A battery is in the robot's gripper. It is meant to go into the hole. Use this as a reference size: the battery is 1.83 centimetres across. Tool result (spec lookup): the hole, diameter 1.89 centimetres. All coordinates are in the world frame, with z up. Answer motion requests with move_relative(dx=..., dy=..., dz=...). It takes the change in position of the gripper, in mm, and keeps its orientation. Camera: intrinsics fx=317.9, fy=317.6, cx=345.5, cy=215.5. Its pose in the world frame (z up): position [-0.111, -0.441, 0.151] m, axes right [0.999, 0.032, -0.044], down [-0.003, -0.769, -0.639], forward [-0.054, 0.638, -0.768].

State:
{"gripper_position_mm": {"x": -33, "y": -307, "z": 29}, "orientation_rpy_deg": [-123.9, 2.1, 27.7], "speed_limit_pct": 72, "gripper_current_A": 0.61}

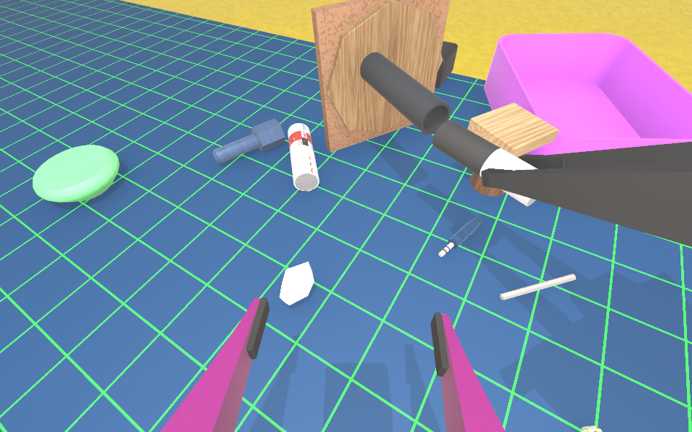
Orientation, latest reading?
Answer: [-123.9, 2.1, 27.7]
